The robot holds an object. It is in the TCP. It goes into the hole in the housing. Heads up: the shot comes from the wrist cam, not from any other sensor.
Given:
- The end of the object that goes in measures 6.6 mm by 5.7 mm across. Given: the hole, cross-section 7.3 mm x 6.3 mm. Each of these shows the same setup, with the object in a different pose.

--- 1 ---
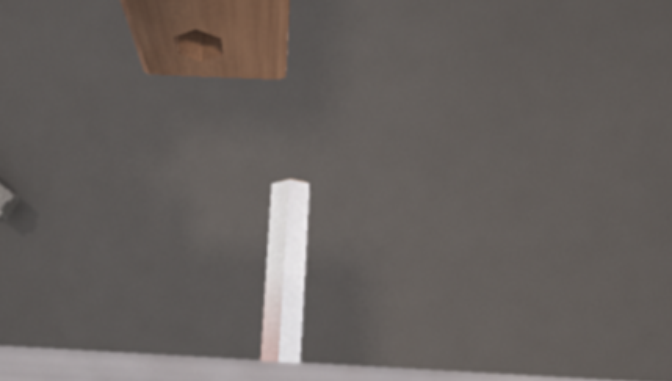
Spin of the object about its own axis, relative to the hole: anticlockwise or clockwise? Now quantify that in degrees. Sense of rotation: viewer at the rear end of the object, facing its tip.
anticlockwise, 8.0°
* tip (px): [291, 185]
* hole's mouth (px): [198, 46]
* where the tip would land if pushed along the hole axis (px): [295, 116]
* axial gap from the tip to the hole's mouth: 11.8 mm

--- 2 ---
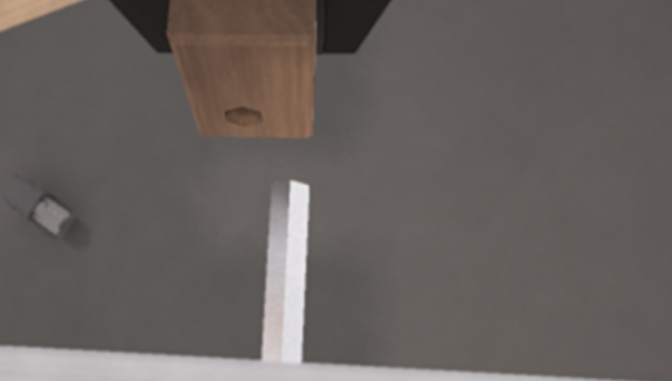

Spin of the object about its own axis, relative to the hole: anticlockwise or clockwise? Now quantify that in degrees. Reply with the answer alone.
clockwise, 3.0°
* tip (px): [290, 186]
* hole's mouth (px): [243, 117]
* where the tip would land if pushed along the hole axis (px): [294, 98]
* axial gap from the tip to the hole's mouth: 15.2 mm

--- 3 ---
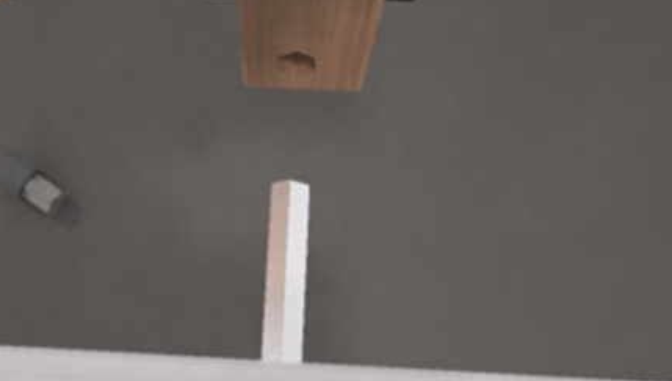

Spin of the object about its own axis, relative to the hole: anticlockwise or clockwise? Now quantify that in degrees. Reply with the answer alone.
0.0°
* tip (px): [290, 186]
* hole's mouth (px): [296, 64]
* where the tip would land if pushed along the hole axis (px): [296, 64]
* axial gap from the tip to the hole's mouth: 21.4 mm

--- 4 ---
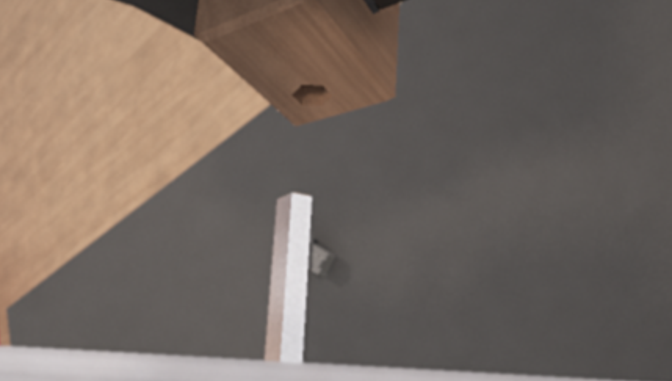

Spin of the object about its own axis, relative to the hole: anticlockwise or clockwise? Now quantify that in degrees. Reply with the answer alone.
clockwise, 19.3°
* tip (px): [296, 201]
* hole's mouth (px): [312, 95]
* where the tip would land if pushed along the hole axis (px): [306, 89]
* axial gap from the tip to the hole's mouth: 21.0 mm

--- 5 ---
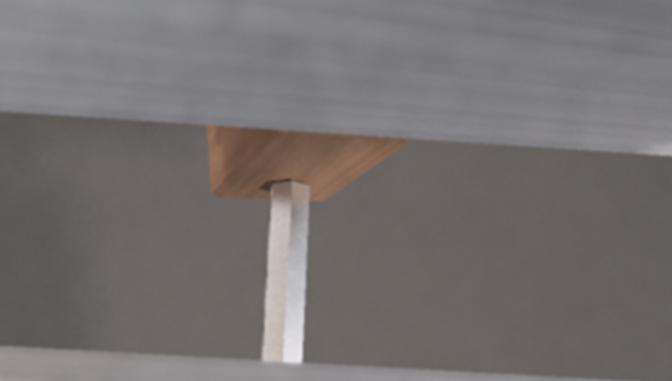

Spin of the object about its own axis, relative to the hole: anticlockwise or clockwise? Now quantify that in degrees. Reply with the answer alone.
anticlockwise, 15.7°
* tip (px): [290, 186]
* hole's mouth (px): [280, 185]
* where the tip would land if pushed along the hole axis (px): [289, 183]
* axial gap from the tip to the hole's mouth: 0.6 mm

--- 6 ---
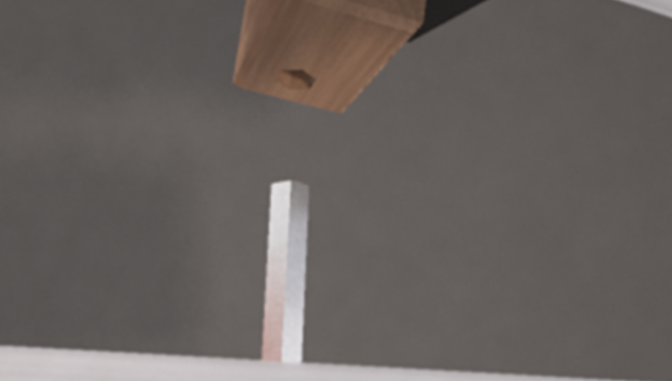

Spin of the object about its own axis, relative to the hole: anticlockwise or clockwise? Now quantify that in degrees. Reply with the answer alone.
anticlockwise, 15.4°
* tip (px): [290, 186]
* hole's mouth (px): [295, 79]
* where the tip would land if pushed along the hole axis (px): [307, 72]
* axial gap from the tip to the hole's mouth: 19.6 mm

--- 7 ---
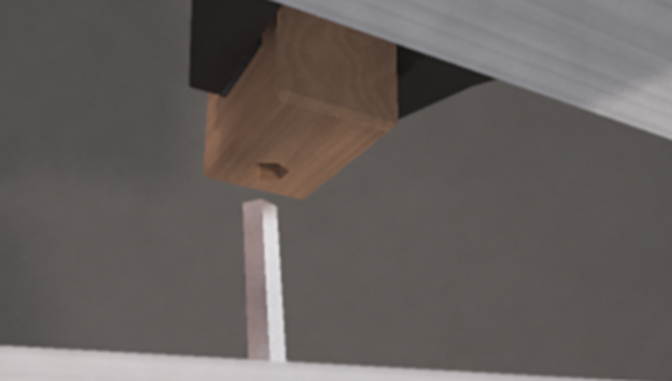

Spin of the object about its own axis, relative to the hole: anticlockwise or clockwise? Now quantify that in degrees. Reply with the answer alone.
anticlockwise, 10.3°
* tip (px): [257, 208]
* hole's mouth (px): [268, 171]
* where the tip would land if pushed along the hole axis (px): [258, 166]
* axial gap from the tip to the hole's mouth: 7.8 mm

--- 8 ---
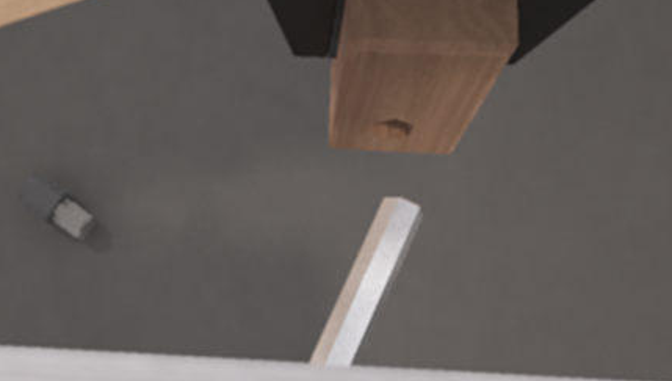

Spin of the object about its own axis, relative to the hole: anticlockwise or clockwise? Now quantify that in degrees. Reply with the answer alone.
anticlockwise, 21.3°
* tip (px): [404, 205]
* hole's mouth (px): [391, 130]
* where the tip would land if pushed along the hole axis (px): [405, 130]
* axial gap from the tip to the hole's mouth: 12.4 mm
